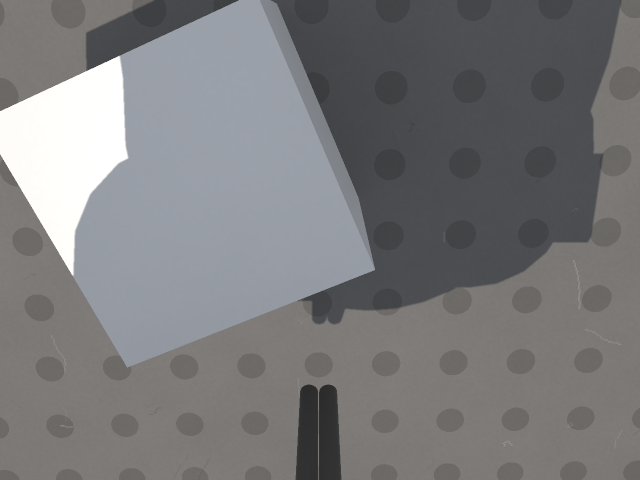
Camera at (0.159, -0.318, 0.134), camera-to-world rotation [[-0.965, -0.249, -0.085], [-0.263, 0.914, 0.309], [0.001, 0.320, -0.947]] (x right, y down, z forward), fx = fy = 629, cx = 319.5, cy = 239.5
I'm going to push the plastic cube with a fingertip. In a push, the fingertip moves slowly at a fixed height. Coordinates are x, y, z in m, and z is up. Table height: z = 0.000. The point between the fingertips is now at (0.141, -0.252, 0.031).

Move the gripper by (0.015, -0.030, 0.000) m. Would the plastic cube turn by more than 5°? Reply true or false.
true

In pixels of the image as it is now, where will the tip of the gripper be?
(280, 241)

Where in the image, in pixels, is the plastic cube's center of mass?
(209, 167)
